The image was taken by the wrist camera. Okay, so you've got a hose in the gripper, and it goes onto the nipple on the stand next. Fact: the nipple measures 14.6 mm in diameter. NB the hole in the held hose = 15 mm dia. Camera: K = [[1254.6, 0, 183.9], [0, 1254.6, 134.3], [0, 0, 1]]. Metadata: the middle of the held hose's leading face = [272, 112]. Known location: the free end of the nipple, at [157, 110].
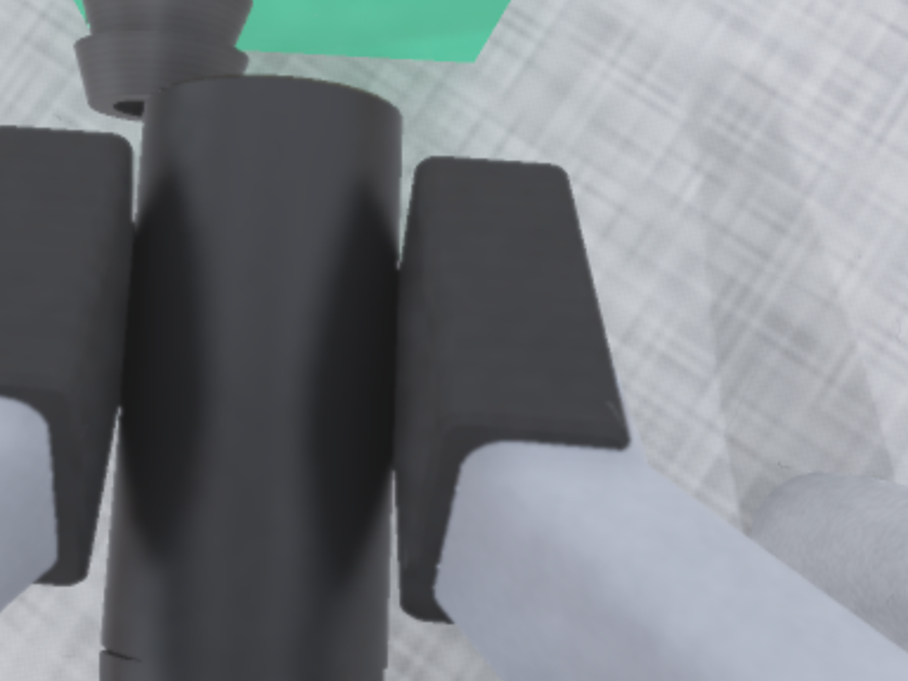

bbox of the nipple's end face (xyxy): [87, 94, 225, 124]
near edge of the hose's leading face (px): [282, 74]
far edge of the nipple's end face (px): [158, 123]
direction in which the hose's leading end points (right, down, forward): [0.07, -0.97, 0.25]
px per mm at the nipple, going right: 12.1
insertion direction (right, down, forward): [0.08, -0.98, 0.19]
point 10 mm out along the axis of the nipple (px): [146, 230]
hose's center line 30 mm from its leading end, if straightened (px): [245, 537]
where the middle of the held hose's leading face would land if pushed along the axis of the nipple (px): [274, 88]
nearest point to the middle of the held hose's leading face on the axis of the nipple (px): [155, 131]
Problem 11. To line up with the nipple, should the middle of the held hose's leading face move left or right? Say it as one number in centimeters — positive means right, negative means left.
-0.9
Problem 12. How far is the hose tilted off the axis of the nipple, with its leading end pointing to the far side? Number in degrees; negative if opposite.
4
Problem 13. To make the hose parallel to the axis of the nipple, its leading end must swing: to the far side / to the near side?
near side
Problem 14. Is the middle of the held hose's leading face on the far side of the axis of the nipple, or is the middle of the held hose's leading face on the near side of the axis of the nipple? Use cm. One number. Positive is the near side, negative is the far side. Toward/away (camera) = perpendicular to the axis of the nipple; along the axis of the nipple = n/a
1.1
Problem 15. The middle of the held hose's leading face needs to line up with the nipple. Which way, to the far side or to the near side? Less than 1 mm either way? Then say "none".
far side
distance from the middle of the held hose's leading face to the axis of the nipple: 1.4 cm
